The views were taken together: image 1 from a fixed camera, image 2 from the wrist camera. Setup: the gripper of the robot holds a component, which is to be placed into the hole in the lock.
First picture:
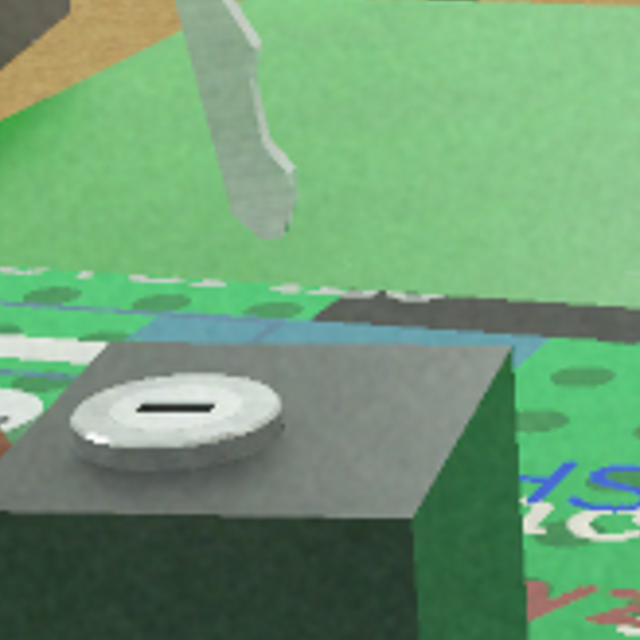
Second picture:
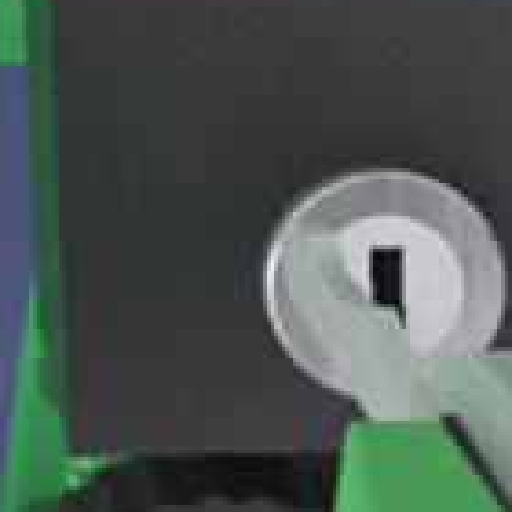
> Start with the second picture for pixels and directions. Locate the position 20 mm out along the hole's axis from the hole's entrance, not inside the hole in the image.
(457, 364)
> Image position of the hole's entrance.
(387, 288)
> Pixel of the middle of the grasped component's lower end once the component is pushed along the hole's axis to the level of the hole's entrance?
(259, 198)
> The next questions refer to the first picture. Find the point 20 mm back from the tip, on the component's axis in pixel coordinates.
(223, 38)
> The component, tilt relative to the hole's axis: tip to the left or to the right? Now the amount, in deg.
Right, 9.8°
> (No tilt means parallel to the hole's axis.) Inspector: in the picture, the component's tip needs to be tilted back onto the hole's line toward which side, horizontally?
Left
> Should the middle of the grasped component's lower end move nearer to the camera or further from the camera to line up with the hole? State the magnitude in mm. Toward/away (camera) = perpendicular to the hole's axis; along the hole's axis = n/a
Nearer, 7.7 mm
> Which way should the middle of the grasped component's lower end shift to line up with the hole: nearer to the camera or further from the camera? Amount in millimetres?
Nearer, 7.7 mm
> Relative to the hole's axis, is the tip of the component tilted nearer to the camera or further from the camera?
Further
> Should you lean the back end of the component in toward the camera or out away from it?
away
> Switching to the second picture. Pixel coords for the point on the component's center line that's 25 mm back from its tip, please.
(408, 396)
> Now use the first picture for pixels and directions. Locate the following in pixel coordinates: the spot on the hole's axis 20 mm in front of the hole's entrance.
(157, 205)
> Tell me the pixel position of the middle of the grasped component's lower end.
(275, 234)
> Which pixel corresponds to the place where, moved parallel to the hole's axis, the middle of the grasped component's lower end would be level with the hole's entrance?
(286, 372)
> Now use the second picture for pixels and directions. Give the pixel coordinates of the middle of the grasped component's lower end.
(294, 241)
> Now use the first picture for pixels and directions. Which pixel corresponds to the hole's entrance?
(176, 407)
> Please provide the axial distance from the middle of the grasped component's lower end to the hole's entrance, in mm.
14.0 mm
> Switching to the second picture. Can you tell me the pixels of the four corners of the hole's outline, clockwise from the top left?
(368, 246), (402, 245), (405, 330), (371, 331)
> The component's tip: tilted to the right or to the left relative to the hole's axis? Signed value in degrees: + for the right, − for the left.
-5.1
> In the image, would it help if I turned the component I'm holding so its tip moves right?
Yes
